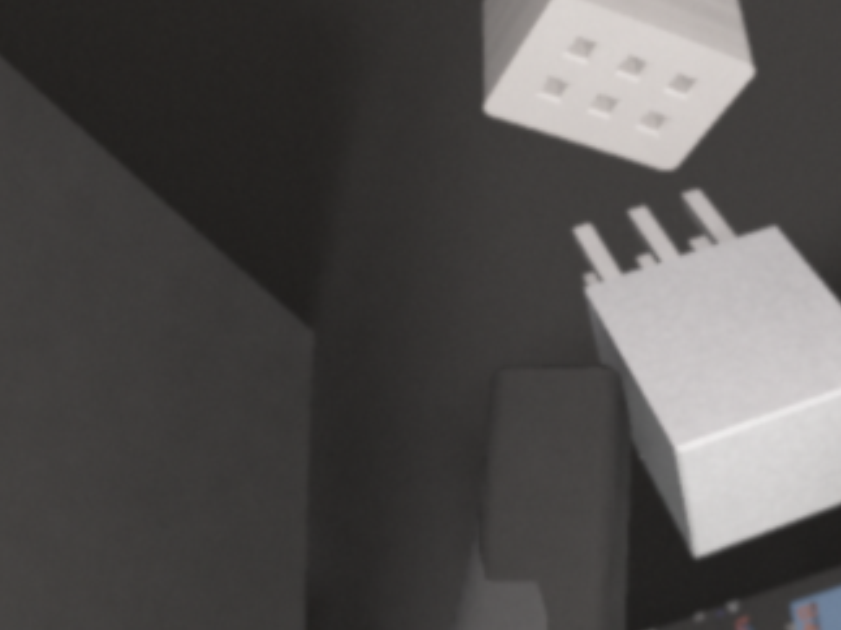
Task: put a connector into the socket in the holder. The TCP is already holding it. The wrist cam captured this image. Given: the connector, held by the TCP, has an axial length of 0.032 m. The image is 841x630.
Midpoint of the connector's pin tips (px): [641, 239]
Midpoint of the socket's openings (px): [618, 87]
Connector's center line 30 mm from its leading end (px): [780, 447]
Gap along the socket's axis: 11 mm
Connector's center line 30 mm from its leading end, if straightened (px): [681, 538]
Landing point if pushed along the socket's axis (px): [631, 155]
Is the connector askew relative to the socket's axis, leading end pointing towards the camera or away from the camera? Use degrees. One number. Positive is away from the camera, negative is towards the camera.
16
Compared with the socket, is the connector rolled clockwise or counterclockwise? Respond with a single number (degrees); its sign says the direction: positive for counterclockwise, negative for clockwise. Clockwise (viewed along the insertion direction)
35
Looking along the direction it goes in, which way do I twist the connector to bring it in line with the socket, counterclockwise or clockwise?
Twist it 35° clockwise.
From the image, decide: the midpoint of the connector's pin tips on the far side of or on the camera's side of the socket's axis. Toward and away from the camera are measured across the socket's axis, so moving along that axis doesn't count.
Far side
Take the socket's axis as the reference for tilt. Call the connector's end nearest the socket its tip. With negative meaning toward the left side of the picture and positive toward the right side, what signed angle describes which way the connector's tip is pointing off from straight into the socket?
-15°
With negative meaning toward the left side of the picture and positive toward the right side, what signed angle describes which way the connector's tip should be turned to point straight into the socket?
+15°
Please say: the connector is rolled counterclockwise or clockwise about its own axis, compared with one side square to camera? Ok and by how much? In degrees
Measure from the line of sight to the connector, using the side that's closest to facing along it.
Clockwise, 19°
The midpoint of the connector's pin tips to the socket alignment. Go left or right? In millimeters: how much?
0 mm
